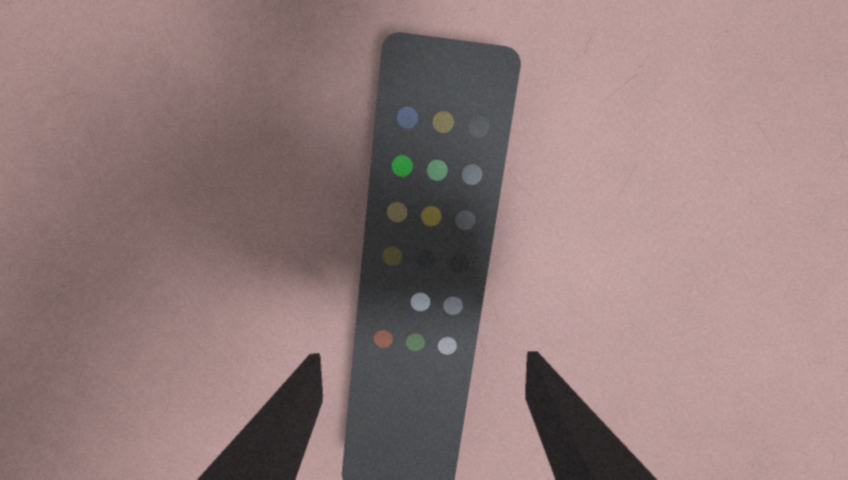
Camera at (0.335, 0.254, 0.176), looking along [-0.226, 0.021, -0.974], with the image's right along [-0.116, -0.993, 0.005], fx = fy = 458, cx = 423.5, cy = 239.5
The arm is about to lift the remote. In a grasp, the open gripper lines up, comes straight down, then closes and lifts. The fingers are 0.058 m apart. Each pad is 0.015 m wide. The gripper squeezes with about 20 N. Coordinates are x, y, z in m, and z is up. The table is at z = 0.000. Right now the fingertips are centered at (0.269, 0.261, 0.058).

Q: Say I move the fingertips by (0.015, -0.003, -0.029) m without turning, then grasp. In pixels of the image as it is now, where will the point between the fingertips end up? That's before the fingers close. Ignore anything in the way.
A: (428, 288)

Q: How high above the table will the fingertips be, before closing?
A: 0.028 m

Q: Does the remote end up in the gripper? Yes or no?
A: No

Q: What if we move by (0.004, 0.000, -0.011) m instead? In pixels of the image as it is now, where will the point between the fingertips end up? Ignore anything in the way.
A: (422, 345)

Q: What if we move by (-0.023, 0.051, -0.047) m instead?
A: (303, 380)

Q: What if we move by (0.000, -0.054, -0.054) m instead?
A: (557, 290)

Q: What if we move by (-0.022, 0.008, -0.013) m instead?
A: (408, 418)

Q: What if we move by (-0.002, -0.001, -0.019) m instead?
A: (427, 349)

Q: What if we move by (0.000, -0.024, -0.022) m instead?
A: (494, 332)
